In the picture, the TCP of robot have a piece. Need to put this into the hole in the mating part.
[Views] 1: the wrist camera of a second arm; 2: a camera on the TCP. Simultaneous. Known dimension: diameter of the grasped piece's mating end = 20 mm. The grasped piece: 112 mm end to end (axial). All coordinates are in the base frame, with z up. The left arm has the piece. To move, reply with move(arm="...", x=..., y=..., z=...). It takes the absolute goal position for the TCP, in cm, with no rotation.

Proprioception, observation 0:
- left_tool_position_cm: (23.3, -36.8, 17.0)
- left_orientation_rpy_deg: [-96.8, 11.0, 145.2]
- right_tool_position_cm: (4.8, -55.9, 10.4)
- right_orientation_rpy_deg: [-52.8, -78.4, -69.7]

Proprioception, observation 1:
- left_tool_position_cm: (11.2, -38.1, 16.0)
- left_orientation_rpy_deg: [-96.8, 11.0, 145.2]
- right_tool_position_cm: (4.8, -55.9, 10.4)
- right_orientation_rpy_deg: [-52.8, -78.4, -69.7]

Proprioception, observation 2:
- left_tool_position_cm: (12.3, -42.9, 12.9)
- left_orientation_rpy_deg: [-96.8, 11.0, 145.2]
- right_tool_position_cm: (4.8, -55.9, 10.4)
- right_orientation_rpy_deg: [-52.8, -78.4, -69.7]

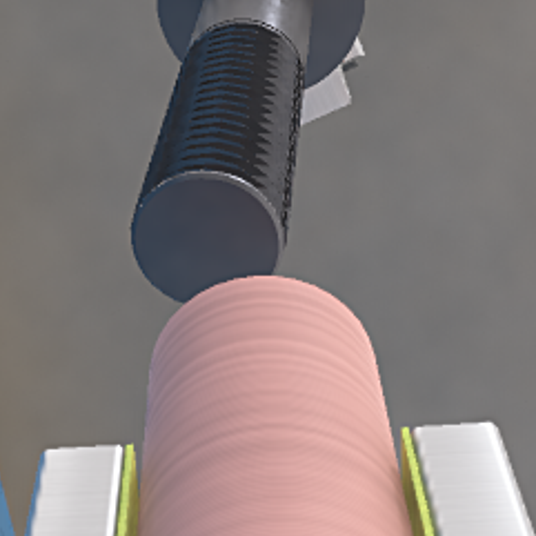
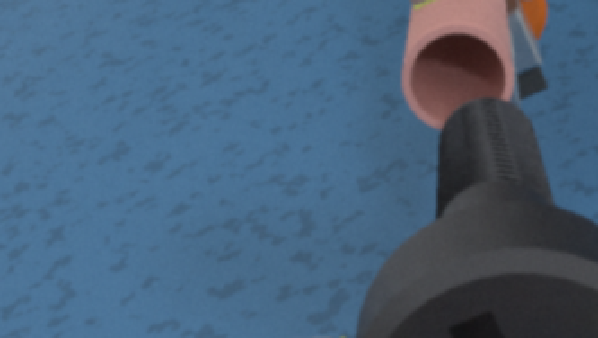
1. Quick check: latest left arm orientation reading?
[-96.8, 11.0, 145.2]

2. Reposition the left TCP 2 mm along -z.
move(arm="left", x=12.3, y=-42.9, z=12.7)
